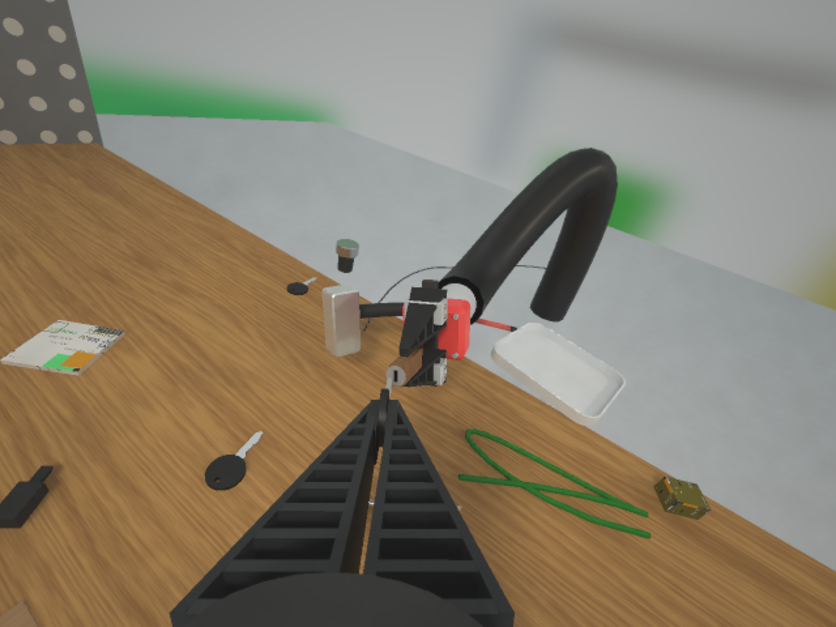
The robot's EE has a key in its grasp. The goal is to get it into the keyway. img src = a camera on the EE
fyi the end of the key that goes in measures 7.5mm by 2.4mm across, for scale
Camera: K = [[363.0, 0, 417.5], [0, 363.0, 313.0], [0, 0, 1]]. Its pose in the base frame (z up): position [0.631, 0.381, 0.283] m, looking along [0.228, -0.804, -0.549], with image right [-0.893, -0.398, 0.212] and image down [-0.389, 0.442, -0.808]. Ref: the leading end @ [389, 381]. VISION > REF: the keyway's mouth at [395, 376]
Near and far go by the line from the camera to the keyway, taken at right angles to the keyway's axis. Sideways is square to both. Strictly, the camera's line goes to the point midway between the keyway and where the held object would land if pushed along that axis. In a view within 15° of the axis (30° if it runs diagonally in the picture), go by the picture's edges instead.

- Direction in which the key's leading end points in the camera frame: [-0.01, -0.26, 0.97]
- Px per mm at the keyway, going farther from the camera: 1.4
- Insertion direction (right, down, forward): [0.32, -0.20, 0.93]
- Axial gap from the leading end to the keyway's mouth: 10 mm
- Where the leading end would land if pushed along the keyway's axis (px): [395, 375]
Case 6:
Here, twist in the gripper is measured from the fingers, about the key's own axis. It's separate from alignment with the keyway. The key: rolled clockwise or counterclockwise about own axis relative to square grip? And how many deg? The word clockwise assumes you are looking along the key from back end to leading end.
Hard to tell from this view: somewhere between 13 deg clockwise and 17 deg counterclockwise. I'd look again from closer, or from another side.
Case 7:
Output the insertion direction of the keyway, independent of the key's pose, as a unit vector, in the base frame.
[0.00, -0.96, -0.28]
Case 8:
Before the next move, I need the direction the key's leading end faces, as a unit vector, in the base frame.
[0.33, -0.89, -0.33]
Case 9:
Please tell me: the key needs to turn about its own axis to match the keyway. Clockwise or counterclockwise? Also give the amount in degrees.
Unclear from this view: somewhere between 9 deg clockwise and 21 deg counterclockwise. I'd look again from closer, or from another side.
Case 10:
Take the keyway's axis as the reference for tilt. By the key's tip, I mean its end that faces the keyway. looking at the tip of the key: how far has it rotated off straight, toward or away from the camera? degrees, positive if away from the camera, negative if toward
+12°
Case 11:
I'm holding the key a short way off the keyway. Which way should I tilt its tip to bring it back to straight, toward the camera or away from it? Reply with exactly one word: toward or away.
toward
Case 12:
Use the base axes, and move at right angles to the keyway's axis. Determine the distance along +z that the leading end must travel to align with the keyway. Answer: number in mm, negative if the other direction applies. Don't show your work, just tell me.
0
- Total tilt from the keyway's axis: 20 deg
